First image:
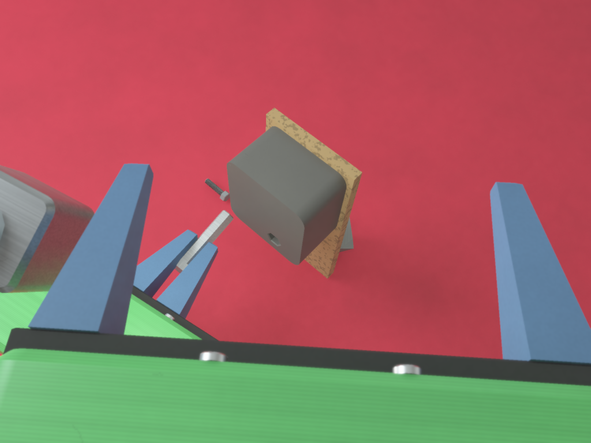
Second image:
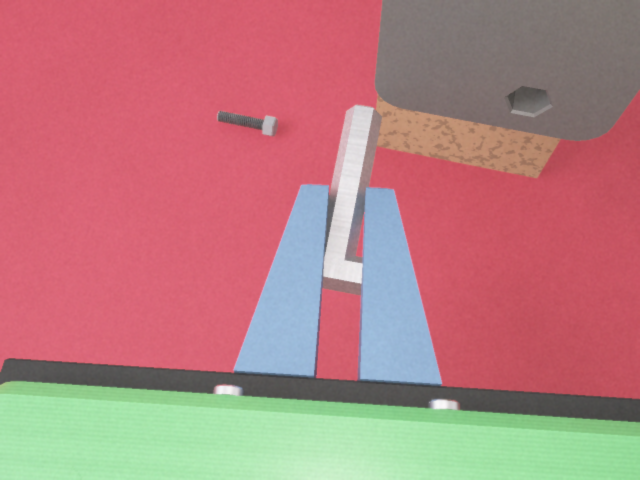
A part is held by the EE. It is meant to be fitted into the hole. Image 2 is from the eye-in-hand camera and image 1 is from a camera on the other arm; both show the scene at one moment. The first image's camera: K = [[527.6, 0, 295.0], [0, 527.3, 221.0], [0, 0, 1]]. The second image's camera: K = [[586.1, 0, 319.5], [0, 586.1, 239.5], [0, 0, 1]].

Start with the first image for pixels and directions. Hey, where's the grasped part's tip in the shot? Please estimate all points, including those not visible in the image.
(228,214)
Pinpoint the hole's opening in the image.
(274,239)
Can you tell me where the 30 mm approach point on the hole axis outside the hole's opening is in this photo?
(232,279)
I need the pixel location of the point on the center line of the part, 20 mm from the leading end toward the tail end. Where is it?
(204,241)
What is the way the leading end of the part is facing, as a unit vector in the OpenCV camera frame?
[0.63, -0.75, 0.21]
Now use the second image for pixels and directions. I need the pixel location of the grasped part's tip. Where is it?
(364,111)
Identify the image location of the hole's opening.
(528,102)
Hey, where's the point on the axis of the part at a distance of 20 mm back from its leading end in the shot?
(348,195)
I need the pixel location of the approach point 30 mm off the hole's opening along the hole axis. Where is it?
(511,231)
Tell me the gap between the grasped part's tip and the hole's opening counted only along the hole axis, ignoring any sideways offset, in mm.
1
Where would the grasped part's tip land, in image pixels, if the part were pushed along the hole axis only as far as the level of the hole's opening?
(365,108)
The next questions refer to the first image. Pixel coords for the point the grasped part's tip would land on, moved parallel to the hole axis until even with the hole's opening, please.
(229,213)
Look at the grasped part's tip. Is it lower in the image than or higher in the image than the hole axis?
higher
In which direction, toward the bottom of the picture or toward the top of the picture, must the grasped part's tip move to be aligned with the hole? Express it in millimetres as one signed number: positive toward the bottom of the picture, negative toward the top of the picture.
26
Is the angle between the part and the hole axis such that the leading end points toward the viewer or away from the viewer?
toward
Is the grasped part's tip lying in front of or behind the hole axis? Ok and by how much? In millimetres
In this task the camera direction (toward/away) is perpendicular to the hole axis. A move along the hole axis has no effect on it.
23 mm behind
